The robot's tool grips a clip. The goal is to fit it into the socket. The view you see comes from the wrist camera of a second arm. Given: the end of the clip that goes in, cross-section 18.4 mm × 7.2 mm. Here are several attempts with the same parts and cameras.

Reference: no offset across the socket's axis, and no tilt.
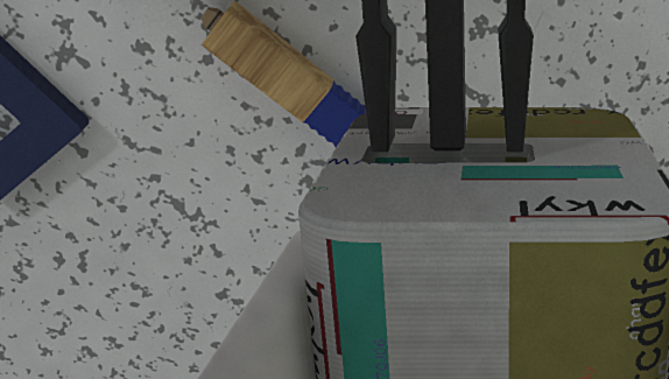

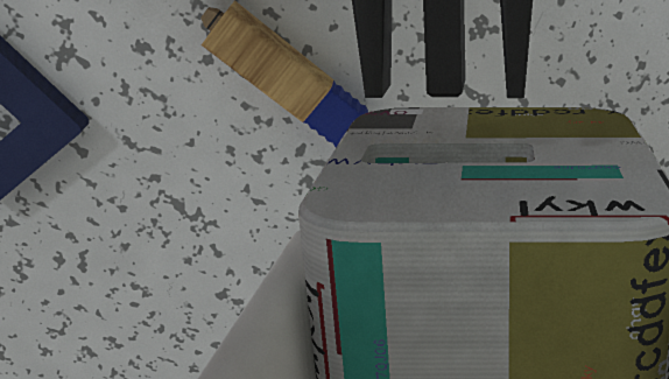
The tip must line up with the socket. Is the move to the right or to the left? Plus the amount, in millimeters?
0 mm

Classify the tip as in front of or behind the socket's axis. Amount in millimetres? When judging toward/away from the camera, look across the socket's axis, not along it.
in front, 2 mm

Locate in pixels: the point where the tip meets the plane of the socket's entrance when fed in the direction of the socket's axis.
[448, 157]

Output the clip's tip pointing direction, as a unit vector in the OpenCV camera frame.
[0.00, 0.91, 0.42]

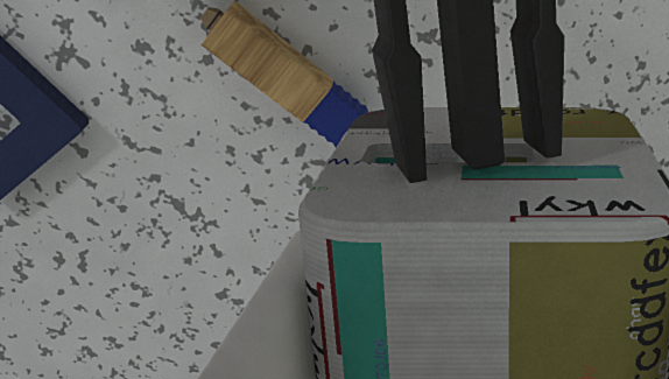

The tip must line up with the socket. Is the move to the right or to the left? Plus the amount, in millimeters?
left, 3 mm

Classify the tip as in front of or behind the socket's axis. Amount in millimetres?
in front, 6 mm

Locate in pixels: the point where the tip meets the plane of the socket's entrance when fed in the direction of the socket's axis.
[478, 167]

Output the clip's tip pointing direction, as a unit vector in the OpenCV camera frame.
[0.07, 0.89, 0.45]

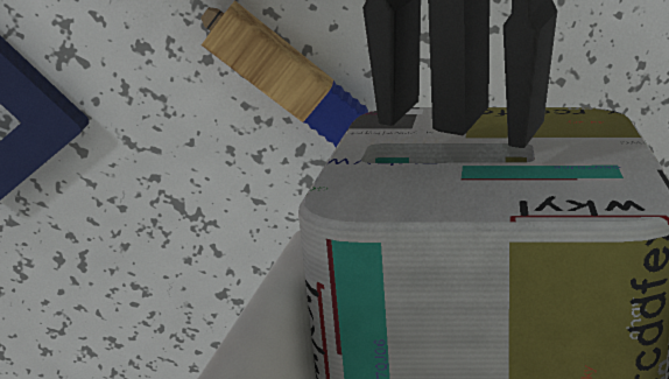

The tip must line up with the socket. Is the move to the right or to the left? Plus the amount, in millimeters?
left, 1 mm

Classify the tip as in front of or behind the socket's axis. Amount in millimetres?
in front, 3 mm

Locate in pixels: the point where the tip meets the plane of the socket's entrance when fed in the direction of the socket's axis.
[462, 160]

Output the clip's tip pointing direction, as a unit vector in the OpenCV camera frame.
[-0.01, 0.81, 0.59]

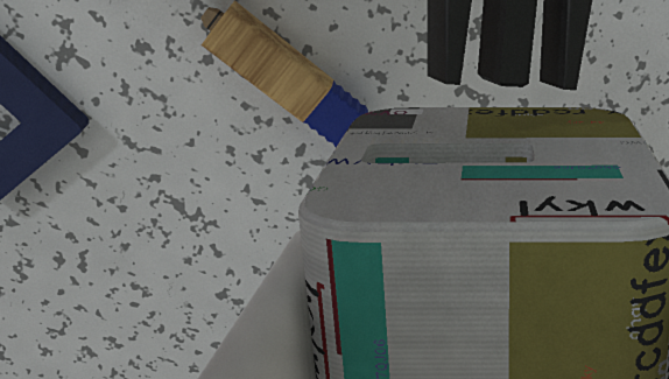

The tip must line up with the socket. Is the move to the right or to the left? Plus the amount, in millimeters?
left, 6 mm

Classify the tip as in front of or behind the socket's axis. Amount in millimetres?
behind, 8 mm

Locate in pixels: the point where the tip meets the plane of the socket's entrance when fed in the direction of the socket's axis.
[501, 134]

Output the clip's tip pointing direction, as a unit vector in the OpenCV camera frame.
[-0.09, 0.94, 0.34]

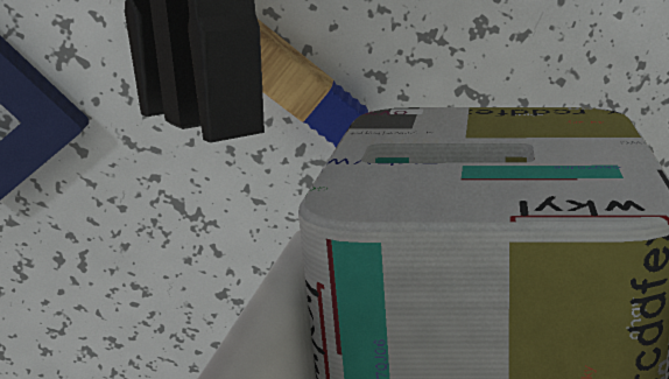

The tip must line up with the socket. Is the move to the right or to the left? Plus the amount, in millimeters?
right, 28 mm

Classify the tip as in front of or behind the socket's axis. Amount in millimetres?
behind, 14 mm

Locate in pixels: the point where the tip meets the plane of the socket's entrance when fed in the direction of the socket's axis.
[203, 135]

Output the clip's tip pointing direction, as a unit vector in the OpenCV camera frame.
[-0.05, 0.91, 0.42]

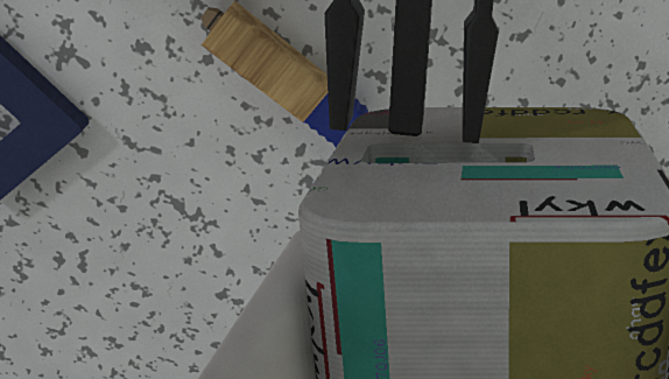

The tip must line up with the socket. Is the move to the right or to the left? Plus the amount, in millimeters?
right, 5 mm

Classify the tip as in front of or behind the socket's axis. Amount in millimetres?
behind, 3 mm

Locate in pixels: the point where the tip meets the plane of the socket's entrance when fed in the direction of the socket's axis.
[407, 147]

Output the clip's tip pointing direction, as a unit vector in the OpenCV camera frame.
[-0.11, 0.91, 0.41]

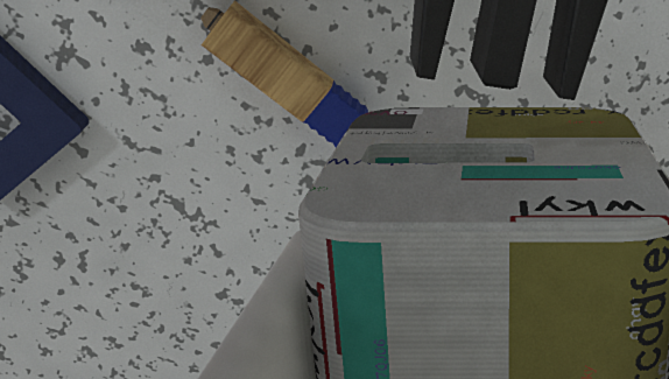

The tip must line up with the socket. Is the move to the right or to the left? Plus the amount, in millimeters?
left, 5 mm

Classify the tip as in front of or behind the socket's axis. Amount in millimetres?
in front, 4 mm

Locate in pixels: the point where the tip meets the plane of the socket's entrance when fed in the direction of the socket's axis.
[492, 163]

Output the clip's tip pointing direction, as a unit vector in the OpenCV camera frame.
[-0.21, 0.85, 0.49]
